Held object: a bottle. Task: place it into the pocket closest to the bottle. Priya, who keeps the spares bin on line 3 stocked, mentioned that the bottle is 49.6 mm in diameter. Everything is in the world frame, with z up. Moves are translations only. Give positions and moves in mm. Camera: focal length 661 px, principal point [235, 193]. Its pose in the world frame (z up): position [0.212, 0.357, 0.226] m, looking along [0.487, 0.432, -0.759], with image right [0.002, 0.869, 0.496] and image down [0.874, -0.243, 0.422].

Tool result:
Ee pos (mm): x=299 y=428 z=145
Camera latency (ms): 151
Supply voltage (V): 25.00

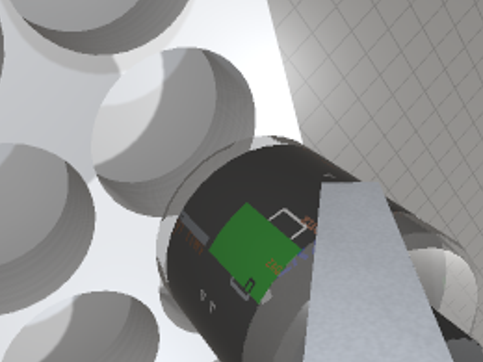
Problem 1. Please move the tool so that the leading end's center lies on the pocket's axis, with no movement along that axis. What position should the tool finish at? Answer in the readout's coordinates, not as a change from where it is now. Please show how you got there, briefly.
Now at x=299 y=428 z=145
Move by x=-7 y=2 z=0
x: 299 - 7 = 292
y: 428 + 2 = 430
z: 145 + 0 = 145
So: x=292 y=430 z=145
